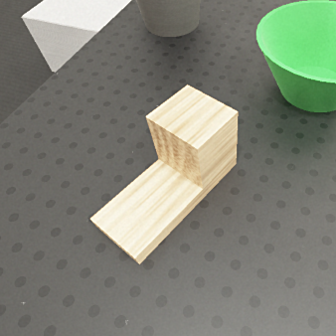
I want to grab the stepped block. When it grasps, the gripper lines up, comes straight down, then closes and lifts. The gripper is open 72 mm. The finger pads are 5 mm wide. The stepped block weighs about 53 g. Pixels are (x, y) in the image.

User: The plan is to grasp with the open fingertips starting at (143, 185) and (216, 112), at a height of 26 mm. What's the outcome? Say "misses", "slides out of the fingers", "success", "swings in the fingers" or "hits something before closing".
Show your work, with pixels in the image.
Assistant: Way in: clear.
The fingers overlap it by 23 mm from their tips.
Width at the pads: 34 mm
Once gripped, the pads press on it head-on.
Weight: about 53 g
Center of mass: (184, 158), 12 mm horizontally from the middle of where it's gripped
The pads can hold that.
Answer: success
